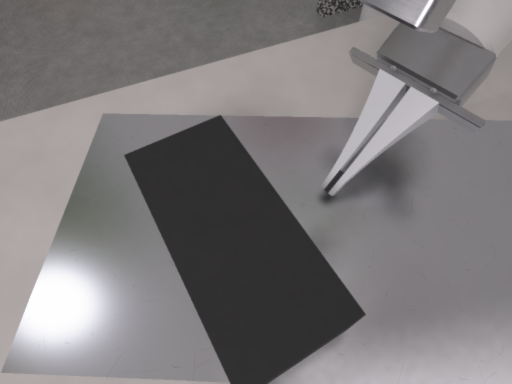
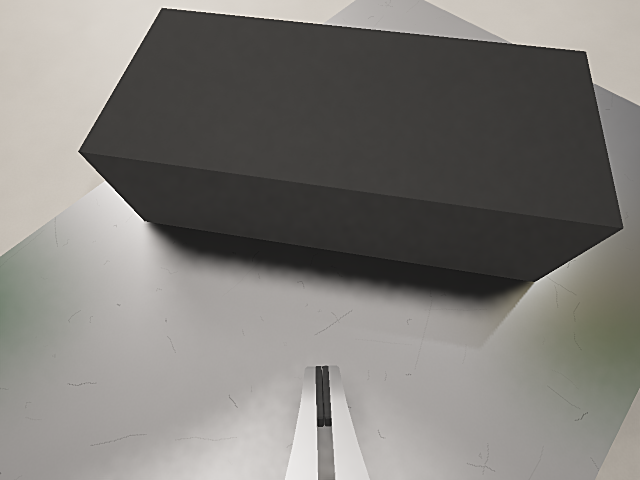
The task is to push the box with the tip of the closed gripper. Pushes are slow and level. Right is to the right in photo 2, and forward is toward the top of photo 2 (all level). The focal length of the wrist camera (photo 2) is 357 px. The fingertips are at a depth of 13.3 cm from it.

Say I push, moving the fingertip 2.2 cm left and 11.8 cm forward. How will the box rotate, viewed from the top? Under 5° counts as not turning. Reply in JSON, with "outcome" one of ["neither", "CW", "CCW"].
{"outcome": "CW"}
